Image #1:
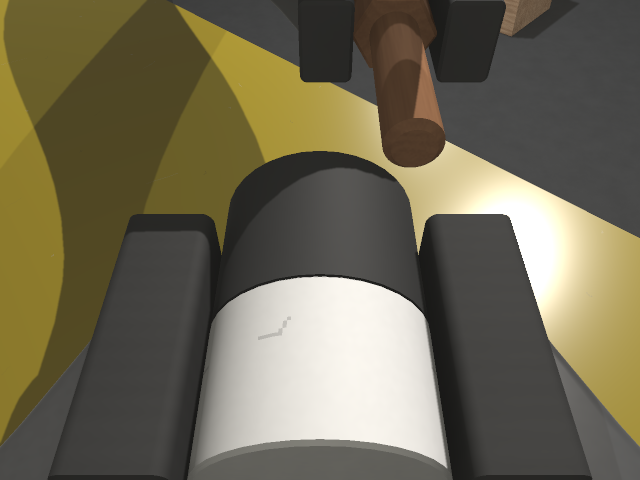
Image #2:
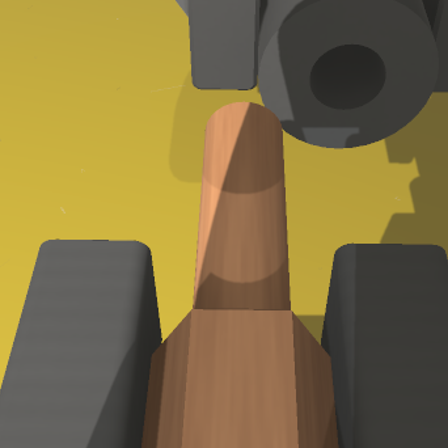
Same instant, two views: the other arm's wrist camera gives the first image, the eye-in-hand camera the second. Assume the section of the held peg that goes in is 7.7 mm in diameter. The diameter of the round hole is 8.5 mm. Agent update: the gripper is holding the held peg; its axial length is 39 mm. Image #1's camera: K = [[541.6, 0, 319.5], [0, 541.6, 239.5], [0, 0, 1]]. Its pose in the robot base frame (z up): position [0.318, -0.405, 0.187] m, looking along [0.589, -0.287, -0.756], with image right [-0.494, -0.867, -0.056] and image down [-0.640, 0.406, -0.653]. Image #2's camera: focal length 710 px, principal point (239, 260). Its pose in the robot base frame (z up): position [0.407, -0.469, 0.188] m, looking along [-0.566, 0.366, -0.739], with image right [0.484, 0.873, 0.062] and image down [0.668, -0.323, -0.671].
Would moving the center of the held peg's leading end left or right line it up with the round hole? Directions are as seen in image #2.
right
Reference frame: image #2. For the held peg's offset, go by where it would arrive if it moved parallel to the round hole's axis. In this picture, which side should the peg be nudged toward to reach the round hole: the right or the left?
It should be nudged toward the right.
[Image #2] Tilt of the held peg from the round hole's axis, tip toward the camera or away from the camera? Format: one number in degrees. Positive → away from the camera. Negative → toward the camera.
-0.1
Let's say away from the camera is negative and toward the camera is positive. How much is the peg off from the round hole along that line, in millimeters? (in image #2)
+2.7 mm
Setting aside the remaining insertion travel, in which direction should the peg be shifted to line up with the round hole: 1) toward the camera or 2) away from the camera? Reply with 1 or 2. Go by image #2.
2
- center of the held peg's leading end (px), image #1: (414, 149)
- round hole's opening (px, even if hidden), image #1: (319, 221)
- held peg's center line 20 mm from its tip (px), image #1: (398, 60)
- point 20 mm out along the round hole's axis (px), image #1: (319, 111)
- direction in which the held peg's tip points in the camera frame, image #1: [0.00, 0.75, -0.66]
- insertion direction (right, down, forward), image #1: [0.00, 0.76, -0.66]
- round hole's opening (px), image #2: (347, 78)
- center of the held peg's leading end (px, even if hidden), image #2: (243, 128)
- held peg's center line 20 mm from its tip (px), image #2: (242, 280)
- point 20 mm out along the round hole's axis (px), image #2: (367, 201)
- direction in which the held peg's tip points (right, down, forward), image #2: [0.01, -0.74, 0.67]
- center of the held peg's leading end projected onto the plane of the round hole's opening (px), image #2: (244, 67)
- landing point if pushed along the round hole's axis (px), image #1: (426, 213)
